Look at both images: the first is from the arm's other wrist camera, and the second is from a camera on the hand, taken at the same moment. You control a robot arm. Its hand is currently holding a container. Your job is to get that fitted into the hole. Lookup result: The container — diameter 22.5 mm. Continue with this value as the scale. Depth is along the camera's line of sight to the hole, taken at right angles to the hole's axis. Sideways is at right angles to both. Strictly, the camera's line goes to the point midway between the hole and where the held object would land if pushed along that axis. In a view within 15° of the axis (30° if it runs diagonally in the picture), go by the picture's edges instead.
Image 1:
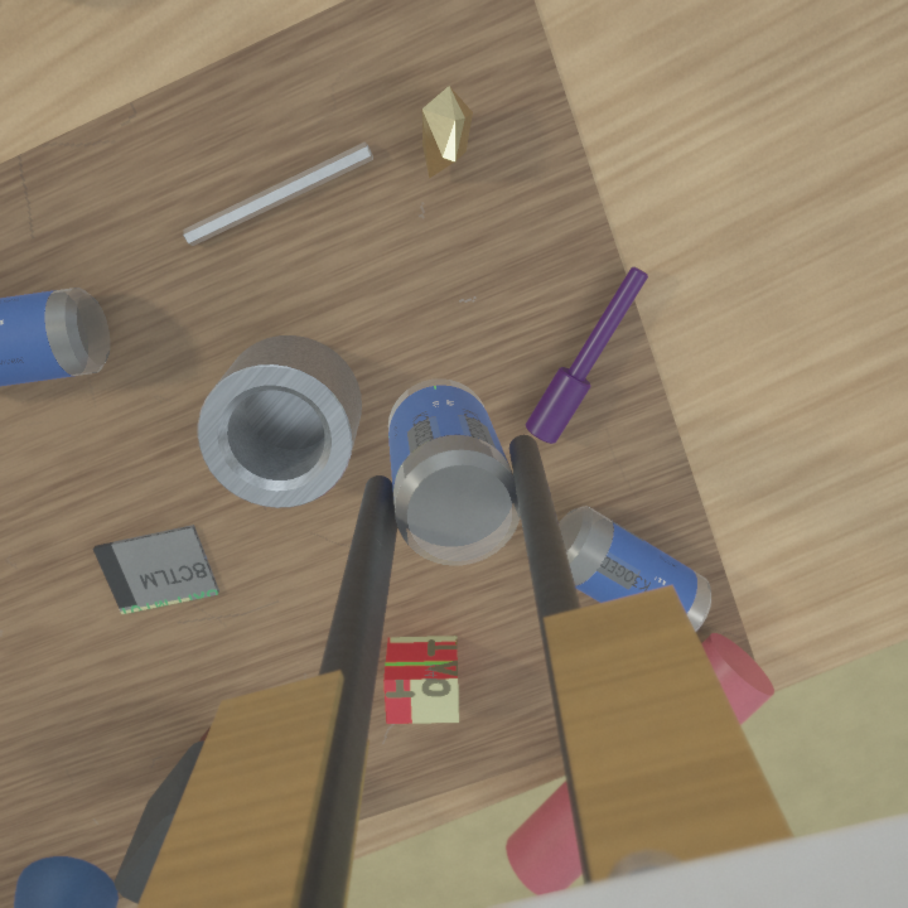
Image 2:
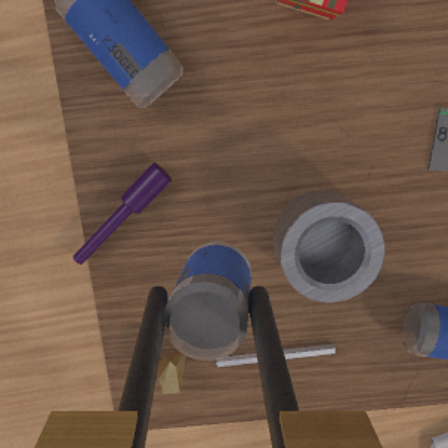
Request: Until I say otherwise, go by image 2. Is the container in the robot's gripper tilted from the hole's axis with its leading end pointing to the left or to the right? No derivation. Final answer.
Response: right
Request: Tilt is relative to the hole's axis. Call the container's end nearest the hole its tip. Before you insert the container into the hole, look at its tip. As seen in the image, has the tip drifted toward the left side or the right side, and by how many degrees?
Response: The right side, 5 degrees
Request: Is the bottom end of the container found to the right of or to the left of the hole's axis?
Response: left
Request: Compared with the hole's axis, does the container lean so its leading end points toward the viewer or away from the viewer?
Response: away
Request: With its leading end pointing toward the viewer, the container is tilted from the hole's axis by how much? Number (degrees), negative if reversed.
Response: -2
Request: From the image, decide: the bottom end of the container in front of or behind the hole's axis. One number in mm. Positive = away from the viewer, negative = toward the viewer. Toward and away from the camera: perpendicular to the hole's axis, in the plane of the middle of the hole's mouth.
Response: -18
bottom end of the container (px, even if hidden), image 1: (437, 424)
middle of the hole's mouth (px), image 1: (274, 439)
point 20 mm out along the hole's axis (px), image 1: (259, 471)
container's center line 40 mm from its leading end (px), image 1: (455, 496)
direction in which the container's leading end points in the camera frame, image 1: [-0.10, -0.36, 0.93]
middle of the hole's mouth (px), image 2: (333, 254)
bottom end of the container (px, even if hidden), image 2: (218, 272)
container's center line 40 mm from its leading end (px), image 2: (207, 314)
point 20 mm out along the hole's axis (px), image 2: (345, 269)
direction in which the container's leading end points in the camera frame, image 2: [0.09, -0.31, 0.95]
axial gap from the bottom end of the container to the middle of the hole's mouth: 23 mm
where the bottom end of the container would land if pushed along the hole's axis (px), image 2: (217, 254)
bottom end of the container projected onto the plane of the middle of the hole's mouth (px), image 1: (438, 392)
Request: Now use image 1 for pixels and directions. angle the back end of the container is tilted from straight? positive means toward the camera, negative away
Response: +3°
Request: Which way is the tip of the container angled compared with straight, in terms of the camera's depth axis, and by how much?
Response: Away from the camera, 3°
